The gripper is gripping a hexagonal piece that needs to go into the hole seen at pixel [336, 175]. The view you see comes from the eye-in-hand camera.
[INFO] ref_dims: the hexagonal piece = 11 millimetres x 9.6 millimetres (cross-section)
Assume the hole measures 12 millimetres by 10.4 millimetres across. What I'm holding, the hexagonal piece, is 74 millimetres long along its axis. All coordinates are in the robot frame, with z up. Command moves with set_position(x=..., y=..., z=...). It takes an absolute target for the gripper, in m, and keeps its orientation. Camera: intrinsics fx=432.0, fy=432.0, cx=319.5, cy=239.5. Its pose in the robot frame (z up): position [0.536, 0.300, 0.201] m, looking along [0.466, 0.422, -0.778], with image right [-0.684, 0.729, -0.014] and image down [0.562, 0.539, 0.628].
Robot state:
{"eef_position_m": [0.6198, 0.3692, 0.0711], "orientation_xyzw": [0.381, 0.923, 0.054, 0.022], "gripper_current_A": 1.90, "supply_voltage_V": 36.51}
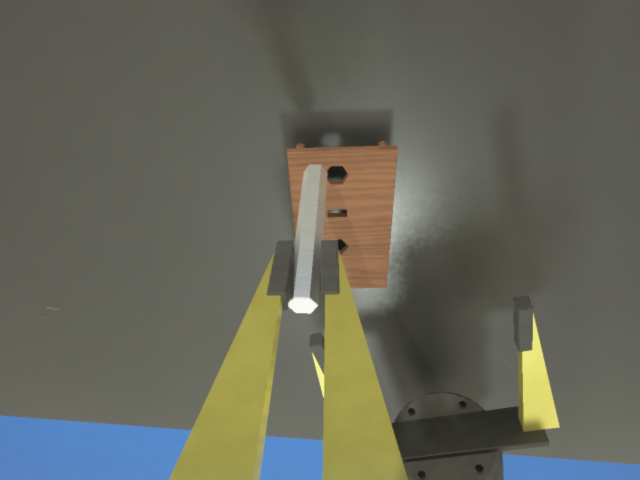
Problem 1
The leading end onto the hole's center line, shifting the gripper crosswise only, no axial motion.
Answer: set_position(x=0.6186, y=0.3818, z=0.0711)
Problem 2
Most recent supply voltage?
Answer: 36.51 V
